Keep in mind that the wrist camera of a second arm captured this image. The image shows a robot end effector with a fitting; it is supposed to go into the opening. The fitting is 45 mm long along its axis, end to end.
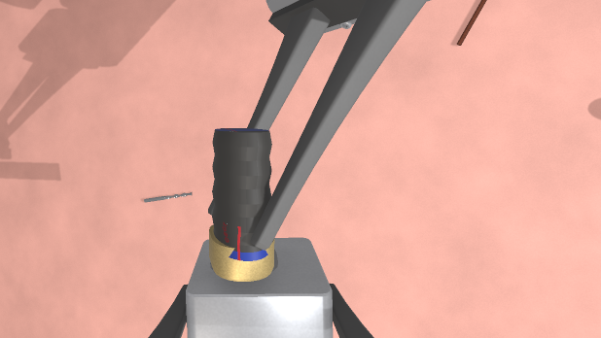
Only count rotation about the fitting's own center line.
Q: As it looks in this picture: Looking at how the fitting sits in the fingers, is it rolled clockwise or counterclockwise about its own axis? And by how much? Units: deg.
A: clockwise, 15°
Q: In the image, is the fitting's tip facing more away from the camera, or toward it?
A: away
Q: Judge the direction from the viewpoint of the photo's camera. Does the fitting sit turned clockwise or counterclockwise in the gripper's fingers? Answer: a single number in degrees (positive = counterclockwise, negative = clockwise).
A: -15
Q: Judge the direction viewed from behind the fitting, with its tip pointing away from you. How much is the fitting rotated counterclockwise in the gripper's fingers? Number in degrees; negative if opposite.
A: -15
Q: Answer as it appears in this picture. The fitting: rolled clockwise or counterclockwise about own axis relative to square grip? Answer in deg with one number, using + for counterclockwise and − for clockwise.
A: -15
